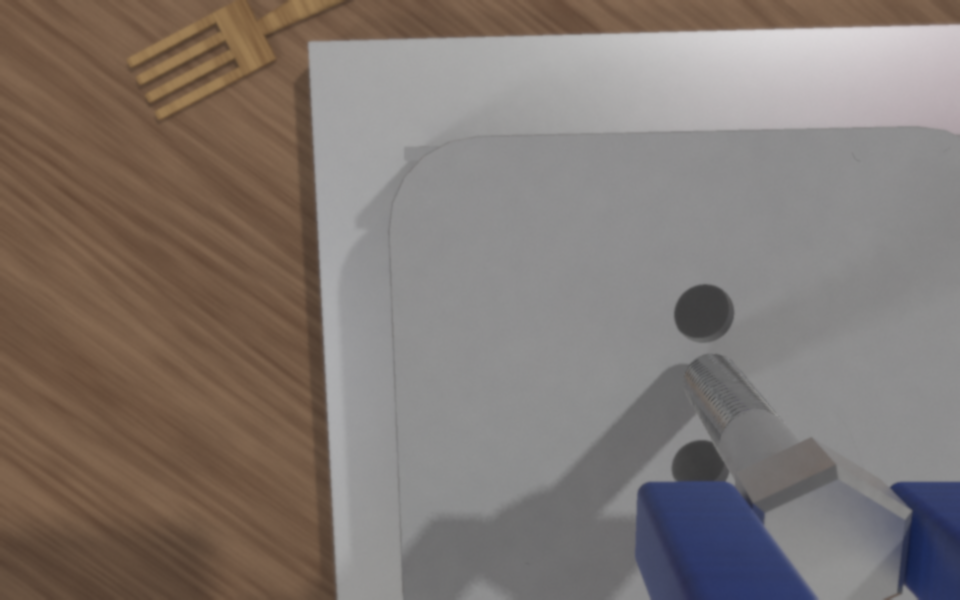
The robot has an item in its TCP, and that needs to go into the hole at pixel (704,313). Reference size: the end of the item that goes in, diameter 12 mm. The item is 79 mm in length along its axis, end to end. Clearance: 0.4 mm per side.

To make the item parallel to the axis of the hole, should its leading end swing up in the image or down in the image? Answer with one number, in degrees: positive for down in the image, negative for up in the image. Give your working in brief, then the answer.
Leading end at (711,380)
50 mm back along its center line: (771,467)
If it were straight, that would be at (784,465)
The difference has a component of 1.6 px down in the image
At about 6.29 px/mm, that's 1.6 / 6.29 = 0.3 mm
Its back end leans asin(0.3 / 50) = 0° that way
Answer: 0
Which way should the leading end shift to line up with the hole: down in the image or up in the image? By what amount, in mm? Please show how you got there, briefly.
Leading end at (711,380), hole at (704,313)
Gap along the axis ≈ 9.3 mm
Pushed straight in, it lands at (701,368)
Its miss has a component of 55.2 px down in the image
Scale that way ≈ 4.54 px/mm
Offset = 55.2 / 4.54 = 12.2 mm
Answer: 12.2 mm up
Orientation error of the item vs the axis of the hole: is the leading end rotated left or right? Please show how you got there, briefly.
Leading end at (711,380)
50 mm back along its center line: (771,467)
If it were straight, that would be at (784,465)
The difference has a component of 12.8 px left
At about 6.66 px/mm, that's 12.8 / 6.66 = 1.9 mm
Its back end leans asin(1.9 / 50) = 2° that way, so its leading end points right
Answer: right
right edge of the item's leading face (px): (739,380)
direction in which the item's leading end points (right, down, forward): [0.07, -0.18, 0.98]
